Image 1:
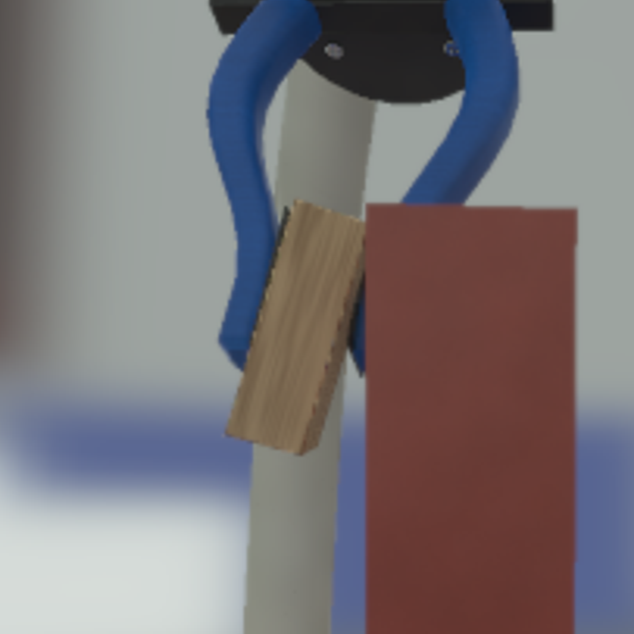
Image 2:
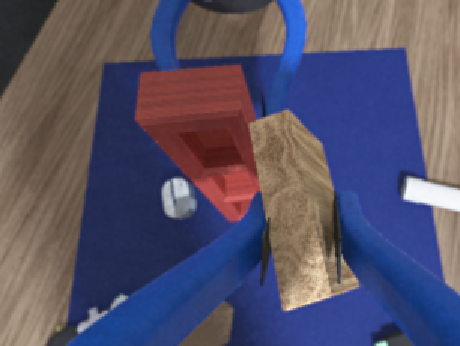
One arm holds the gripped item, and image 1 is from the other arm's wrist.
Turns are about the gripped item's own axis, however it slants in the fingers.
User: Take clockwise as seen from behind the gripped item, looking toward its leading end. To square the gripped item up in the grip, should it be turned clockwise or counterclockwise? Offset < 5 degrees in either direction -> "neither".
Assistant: Clockwise
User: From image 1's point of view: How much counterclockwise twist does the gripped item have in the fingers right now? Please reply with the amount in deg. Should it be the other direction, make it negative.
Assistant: -16
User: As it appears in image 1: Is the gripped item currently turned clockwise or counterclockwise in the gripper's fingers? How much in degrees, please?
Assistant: 16 degrees clockwise
